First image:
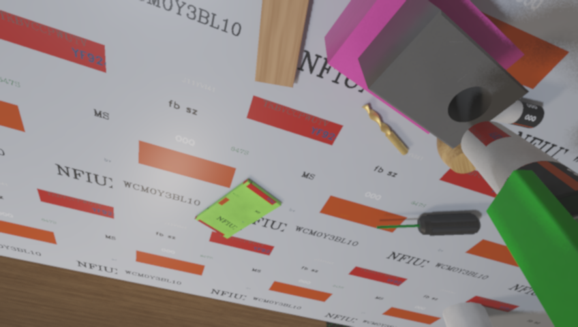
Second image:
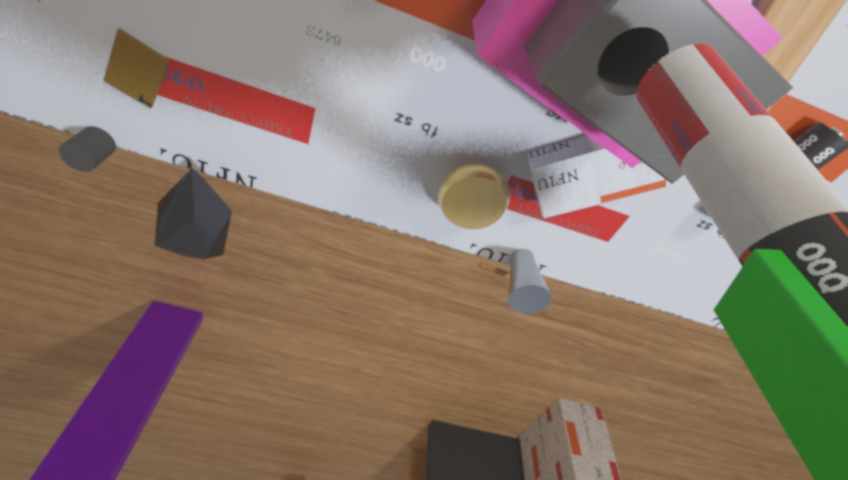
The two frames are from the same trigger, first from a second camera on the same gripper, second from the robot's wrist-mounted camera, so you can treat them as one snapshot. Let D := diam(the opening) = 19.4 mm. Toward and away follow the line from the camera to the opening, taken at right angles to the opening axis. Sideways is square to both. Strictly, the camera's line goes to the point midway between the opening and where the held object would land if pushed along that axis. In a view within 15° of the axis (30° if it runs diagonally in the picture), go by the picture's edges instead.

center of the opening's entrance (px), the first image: [469, 105]
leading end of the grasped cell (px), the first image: [484, 141]
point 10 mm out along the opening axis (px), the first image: [478, 116]
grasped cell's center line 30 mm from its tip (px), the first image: [514, 168]
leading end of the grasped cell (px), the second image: [675, 77]
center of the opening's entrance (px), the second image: [632, 63]
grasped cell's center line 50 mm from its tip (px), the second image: [805, 256]
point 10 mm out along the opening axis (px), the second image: [644, 75]
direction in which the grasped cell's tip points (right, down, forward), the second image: [-0.17, -0.84, 0.52]
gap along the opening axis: 23.6 mm
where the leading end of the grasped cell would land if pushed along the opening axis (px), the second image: [642, 46]
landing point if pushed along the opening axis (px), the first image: [462, 113]
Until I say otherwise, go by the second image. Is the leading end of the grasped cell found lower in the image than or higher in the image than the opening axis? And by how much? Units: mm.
higher, 4.4 mm
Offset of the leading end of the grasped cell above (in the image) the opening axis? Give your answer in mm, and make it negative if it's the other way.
4.4
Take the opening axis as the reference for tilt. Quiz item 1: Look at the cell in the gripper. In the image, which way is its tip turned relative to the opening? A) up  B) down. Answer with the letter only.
A
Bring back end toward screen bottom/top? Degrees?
Toward screen top, 17°
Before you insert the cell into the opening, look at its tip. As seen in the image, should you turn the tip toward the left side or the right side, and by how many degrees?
The right side, 12 degrees
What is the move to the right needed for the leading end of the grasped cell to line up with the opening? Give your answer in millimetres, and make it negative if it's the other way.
-1.3
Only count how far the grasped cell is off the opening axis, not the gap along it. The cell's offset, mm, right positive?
1.3 mm
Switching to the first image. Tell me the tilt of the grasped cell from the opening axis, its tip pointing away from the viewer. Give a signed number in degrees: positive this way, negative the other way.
21
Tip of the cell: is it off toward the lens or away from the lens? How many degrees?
Away from the lens, 21°
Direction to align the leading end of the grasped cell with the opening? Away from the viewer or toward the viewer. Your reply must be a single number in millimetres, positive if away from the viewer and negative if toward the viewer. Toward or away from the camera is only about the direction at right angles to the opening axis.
-2.0
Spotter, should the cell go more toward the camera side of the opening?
Yes
